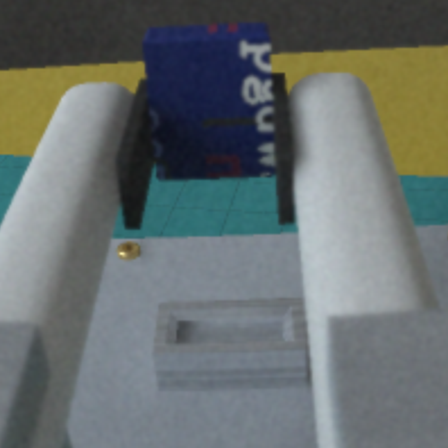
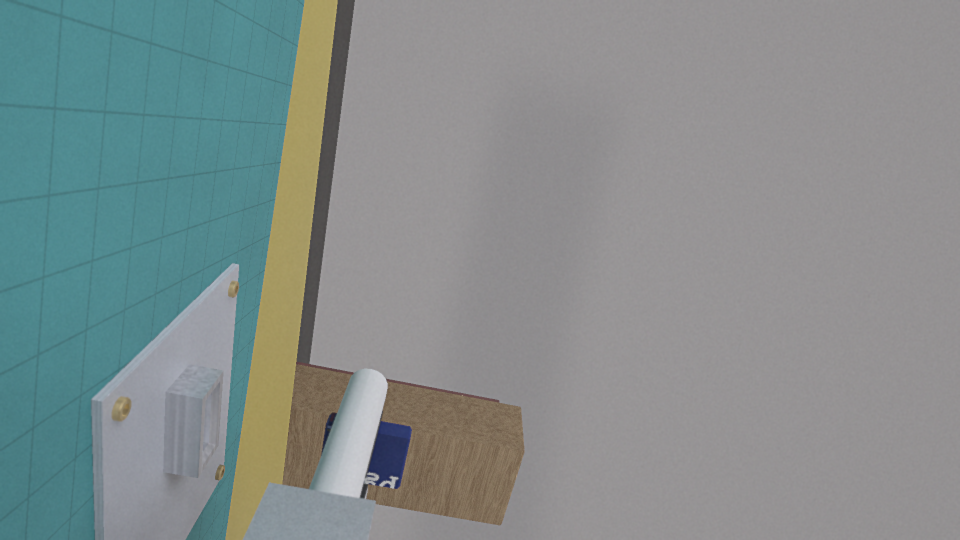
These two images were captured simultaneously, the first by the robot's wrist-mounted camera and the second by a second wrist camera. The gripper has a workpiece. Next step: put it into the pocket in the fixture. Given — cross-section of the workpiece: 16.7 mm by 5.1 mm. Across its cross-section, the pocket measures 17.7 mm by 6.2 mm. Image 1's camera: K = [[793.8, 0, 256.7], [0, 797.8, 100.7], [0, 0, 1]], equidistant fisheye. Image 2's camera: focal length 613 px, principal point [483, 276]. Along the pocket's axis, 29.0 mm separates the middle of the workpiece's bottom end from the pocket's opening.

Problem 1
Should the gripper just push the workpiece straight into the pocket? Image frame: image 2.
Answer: Yes. It's lined up and straight, so push it straight in.
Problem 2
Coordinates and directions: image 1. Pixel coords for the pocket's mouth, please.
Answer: [229, 325]
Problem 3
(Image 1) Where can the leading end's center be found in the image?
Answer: [216, 172]
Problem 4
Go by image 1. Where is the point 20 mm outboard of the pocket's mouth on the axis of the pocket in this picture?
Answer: [221, 223]
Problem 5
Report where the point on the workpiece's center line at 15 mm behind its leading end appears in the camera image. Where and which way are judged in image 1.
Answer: [209, 75]
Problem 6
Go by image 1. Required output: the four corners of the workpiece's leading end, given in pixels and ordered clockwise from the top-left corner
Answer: [164, 167], [269, 163], [270, 177], [162, 181]
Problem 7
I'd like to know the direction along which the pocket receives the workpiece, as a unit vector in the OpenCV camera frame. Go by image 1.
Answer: [0.04, 0.90, 0.42]
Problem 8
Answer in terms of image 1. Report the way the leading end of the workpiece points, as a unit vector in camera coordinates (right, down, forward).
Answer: [0.04, 0.91, 0.42]
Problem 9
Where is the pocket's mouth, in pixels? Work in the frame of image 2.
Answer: [211, 423]
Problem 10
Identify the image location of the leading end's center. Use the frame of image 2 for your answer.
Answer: [323, 443]
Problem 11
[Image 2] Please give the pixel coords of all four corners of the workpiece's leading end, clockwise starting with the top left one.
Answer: [329, 415], [322, 462], [318, 472], [325, 424]
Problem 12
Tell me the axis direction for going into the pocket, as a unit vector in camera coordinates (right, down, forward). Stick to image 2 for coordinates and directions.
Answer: [-0.98, -0.20, -0.08]
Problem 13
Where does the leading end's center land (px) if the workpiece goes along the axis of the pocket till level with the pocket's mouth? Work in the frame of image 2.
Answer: [210, 423]
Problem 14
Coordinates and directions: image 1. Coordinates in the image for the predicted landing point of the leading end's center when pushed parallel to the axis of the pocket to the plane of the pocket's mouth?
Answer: [228, 325]
